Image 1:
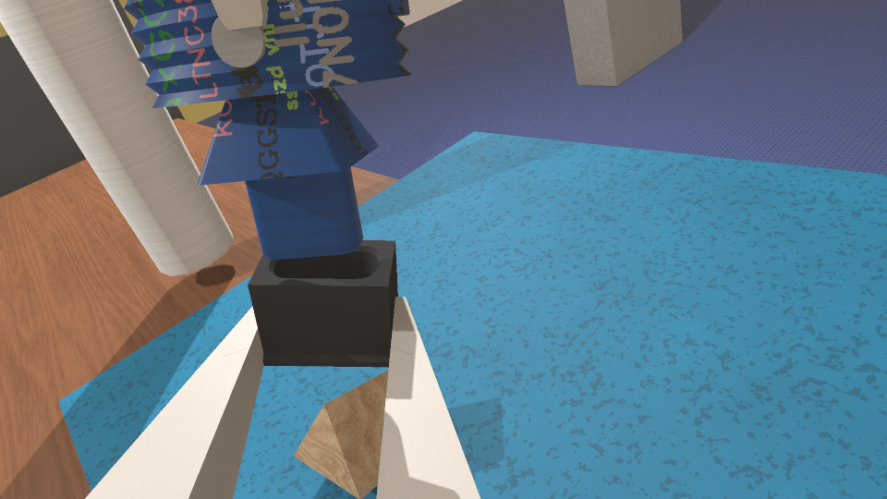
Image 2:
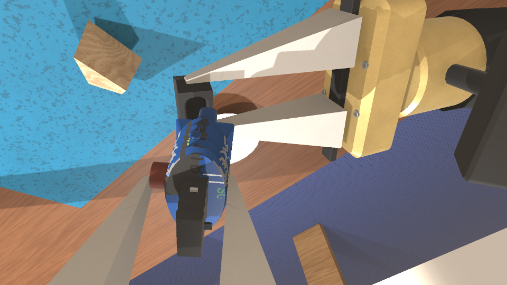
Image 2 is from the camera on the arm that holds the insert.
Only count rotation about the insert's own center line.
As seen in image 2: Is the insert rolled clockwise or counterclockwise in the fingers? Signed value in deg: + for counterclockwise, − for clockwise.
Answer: -7
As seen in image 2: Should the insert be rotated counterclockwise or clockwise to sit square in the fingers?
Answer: Counterclockwise
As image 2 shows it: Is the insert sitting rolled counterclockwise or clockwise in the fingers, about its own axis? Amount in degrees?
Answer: Clockwise, 7°
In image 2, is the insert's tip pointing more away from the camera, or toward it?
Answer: Away
